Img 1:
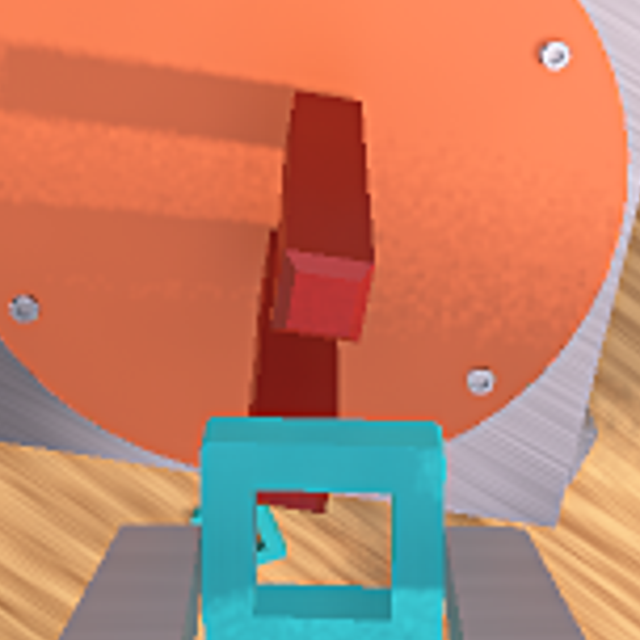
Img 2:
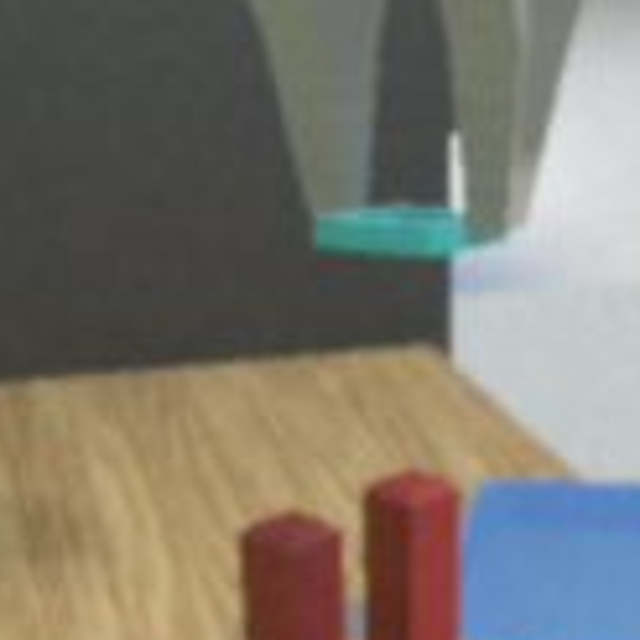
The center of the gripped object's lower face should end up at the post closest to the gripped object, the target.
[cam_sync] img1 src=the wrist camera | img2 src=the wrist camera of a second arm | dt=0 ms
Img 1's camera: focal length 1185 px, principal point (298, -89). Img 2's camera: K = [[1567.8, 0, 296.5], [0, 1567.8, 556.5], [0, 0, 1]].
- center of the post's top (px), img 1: (322, 304)
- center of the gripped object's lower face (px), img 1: (323, 524)
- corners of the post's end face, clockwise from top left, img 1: (296, 271), (359, 281), (348, 337), (286, 327)
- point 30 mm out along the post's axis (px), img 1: (322, 480)
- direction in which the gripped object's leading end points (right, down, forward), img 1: [0.05, -0.16, 0.99]
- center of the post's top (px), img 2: (411, 479)
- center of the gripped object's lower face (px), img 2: (412, 244)
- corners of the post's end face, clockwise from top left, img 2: (376, 479), (410, 467), (446, 478), (411, 491)
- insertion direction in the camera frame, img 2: [0.03, 0.92, 0.39]
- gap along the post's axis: 36.2 mm
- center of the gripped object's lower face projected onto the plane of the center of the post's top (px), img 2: (413, 478)
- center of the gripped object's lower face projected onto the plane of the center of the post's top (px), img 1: (323, 300)
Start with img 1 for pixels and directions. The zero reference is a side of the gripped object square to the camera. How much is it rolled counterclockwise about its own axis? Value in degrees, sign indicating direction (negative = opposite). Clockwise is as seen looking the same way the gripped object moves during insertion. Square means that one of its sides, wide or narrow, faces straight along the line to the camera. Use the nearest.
+2
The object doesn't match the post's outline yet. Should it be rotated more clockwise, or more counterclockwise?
It should be rotated more clockwise.
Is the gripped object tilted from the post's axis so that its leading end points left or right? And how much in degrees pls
right, 2°
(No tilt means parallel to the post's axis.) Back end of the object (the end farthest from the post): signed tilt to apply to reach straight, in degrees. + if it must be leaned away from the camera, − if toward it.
5°
